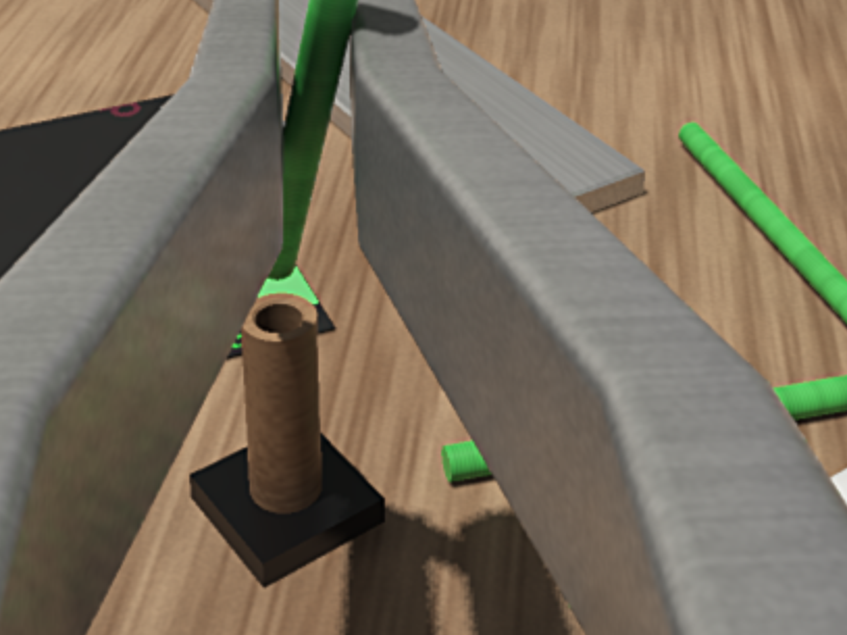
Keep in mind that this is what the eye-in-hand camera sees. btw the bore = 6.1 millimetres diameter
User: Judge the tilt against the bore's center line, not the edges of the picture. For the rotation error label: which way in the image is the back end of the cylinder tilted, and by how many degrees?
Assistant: Right, 8.6°
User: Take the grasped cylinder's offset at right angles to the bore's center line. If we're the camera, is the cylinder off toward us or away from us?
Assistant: toward us
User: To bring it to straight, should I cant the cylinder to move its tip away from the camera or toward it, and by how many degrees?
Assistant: Tip toward the camera, 20.8°
